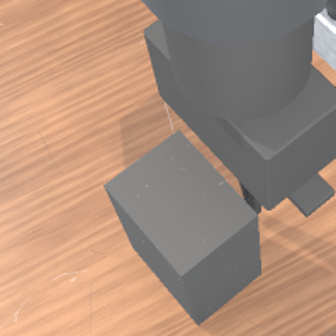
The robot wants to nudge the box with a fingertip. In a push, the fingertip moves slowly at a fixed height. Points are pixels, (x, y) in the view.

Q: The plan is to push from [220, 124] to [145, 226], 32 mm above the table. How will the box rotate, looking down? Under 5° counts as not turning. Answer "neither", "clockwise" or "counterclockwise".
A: counterclockwise
